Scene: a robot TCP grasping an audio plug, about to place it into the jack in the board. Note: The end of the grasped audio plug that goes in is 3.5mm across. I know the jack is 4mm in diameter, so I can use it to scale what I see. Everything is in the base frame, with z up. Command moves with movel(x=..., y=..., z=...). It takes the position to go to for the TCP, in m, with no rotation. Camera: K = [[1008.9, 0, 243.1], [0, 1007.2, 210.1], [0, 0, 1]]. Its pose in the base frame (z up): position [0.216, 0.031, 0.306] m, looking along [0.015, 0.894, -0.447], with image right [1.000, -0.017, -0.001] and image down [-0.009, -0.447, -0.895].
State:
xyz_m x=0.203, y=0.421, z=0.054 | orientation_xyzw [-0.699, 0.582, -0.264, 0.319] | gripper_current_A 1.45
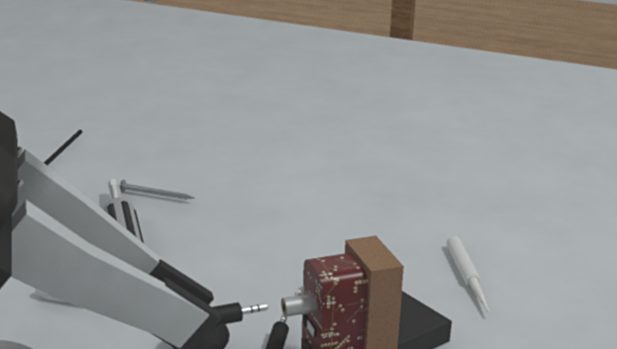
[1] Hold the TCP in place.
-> movel(x=0.203, y=0.421, z=0.054)
